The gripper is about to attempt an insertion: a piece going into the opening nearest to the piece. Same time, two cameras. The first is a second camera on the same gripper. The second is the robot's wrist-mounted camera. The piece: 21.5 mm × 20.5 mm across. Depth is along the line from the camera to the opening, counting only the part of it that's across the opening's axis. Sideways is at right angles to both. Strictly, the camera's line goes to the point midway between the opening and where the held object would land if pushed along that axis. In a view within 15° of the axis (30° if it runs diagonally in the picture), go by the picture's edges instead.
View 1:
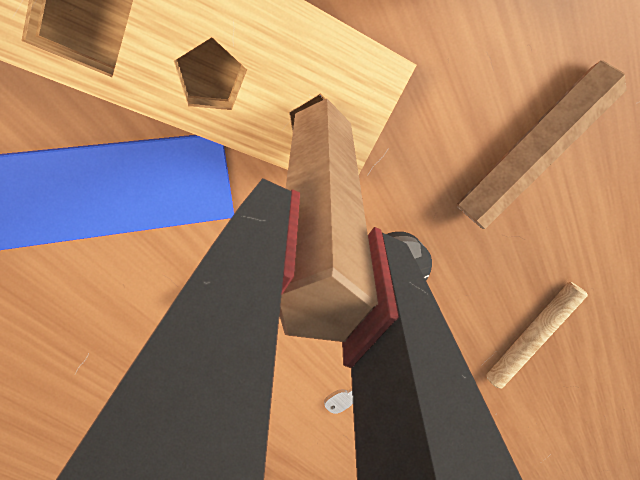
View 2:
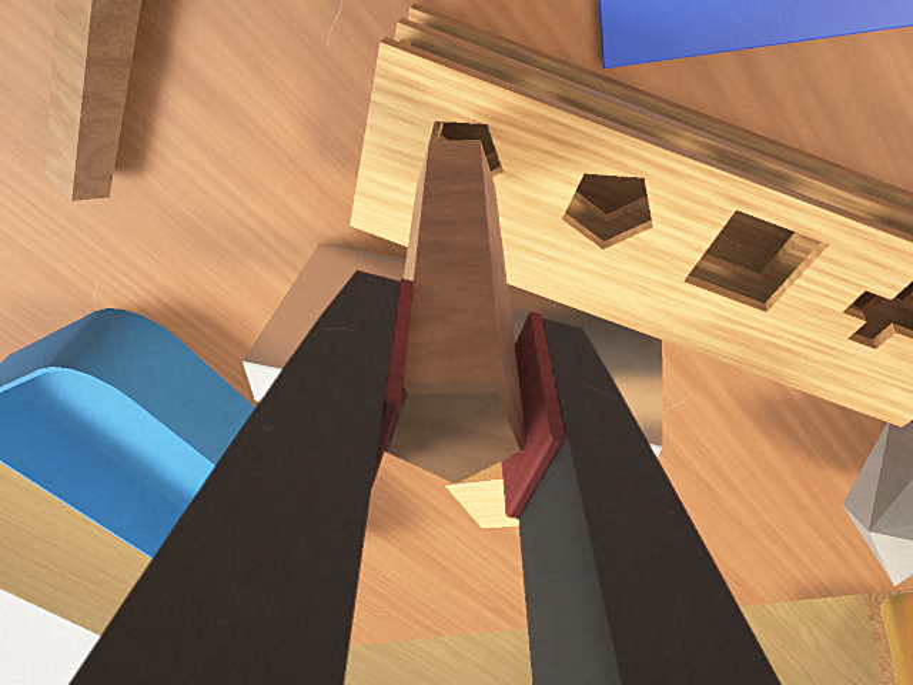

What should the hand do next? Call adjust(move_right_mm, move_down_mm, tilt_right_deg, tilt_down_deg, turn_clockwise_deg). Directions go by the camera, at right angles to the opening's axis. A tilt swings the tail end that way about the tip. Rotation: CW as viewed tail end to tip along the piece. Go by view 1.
adjust(-0.6, 1.1, 14, -6, -1)
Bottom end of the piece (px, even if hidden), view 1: (321, 126)
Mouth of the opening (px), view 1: (315, 124)
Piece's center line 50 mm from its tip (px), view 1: (322, 191)
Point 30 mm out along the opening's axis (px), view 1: (336, 147)
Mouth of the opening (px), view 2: (462, 156)
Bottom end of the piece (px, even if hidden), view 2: (455, 173)
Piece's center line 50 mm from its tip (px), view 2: (454, 264)
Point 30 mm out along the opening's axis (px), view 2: (435, 216)
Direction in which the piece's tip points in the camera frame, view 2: [0.00, -0.60, 0.80]
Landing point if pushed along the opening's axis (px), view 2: (461, 160)
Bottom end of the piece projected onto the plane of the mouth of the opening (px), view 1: (317, 121)
